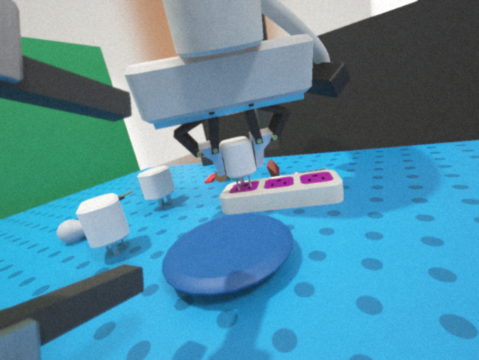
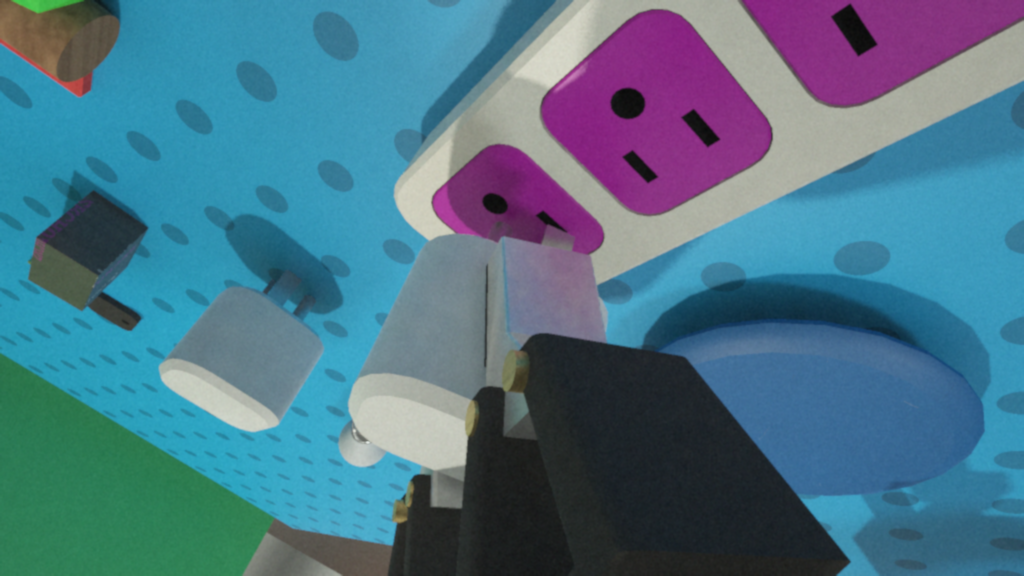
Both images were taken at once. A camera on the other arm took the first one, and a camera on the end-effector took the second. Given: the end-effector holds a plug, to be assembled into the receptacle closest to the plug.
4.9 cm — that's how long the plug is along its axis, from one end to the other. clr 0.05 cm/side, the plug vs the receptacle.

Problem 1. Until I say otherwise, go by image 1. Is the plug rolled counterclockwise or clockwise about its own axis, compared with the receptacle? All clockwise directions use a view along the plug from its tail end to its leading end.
Counterclockwise
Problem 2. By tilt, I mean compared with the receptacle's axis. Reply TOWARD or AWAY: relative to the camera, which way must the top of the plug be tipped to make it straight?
AWAY
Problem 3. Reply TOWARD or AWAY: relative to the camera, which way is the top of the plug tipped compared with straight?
TOWARD
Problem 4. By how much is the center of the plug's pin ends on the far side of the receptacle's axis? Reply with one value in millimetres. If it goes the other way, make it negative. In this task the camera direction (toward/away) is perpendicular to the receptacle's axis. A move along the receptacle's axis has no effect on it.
-4
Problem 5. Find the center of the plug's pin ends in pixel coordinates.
[243, 186]
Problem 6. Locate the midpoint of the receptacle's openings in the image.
[244, 186]
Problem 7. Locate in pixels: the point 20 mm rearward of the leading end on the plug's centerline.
[240, 168]
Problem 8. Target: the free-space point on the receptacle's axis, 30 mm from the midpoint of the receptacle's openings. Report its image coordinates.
[239, 159]
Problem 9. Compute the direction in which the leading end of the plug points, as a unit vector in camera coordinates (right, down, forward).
[0.20, 0.93, 0.31]
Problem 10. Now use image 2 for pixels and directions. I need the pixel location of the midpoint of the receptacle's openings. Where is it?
[515, 221]
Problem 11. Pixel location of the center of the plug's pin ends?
[527, 239]
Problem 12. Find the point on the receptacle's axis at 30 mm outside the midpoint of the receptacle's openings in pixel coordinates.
[468, 329]
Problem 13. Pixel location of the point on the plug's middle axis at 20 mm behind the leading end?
[503, 311]
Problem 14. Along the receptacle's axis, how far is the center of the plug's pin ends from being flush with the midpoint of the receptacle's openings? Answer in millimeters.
2 mm
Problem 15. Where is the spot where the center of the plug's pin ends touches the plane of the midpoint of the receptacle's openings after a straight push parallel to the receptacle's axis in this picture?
[530, 233]
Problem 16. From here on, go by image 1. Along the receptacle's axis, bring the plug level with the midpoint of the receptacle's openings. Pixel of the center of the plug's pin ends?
[244, 188]
